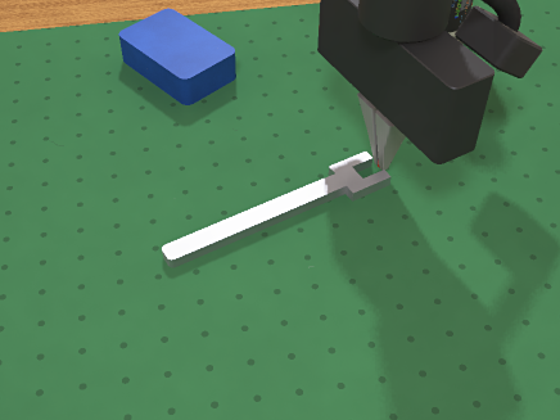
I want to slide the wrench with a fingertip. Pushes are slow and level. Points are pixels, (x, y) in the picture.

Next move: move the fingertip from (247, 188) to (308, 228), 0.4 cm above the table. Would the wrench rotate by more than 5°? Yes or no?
Yes
